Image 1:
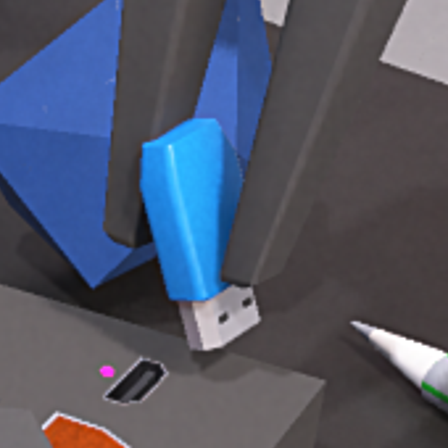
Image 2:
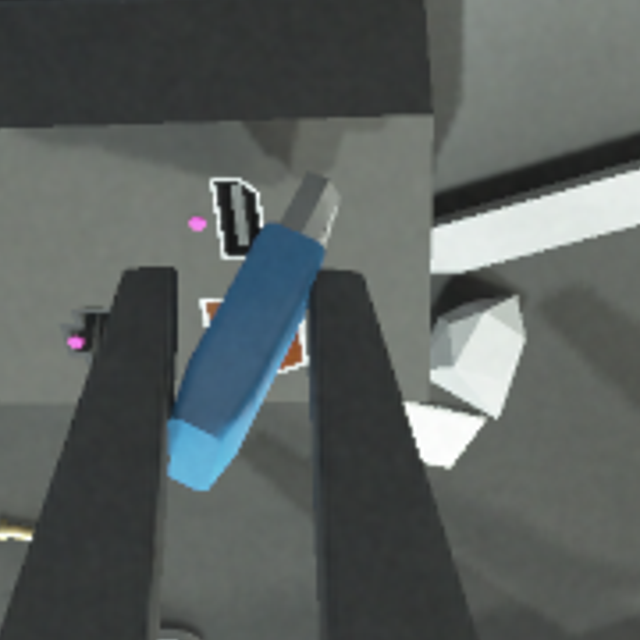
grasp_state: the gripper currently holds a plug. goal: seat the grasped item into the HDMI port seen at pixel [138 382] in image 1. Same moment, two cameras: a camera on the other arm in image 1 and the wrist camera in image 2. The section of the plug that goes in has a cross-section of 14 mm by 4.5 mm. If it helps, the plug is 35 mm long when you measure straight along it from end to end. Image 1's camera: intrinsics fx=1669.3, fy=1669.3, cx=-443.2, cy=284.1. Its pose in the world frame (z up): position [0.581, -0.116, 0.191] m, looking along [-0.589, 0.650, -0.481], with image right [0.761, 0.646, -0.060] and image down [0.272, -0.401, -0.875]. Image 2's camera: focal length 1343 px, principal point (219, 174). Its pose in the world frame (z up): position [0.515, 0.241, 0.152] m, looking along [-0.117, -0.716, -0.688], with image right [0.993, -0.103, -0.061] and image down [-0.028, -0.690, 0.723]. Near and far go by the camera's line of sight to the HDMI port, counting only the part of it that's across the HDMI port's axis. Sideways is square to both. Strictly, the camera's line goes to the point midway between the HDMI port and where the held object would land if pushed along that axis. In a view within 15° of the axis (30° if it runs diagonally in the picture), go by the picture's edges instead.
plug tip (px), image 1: (229, 333)
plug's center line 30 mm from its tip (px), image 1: (185, 159)
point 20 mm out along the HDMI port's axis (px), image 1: (152, 275)
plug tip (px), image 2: (315, 213)
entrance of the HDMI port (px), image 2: (239, 220)
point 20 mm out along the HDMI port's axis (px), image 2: (230, 349)
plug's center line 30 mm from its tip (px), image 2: (207, 419)
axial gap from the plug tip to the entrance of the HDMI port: 8.0 mm
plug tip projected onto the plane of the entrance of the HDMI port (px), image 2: (316, 164)
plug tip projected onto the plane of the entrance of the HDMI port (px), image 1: (223, 375)
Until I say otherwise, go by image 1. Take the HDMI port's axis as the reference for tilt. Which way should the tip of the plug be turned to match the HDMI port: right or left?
Left
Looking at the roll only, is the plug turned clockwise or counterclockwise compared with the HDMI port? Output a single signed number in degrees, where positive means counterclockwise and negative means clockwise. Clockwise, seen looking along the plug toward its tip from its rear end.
-14.8
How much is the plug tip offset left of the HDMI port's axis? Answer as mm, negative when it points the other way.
-12.7
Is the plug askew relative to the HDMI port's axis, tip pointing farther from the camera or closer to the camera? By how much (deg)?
closer, 7.1°
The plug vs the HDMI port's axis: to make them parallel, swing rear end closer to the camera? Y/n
yes
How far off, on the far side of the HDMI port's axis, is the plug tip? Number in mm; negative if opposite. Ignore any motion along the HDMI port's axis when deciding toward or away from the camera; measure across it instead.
6.0
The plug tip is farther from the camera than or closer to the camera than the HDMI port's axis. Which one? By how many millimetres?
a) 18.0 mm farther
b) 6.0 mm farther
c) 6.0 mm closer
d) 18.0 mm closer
b
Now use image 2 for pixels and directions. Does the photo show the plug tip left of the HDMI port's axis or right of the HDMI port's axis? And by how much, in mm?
right, 9.1 mm
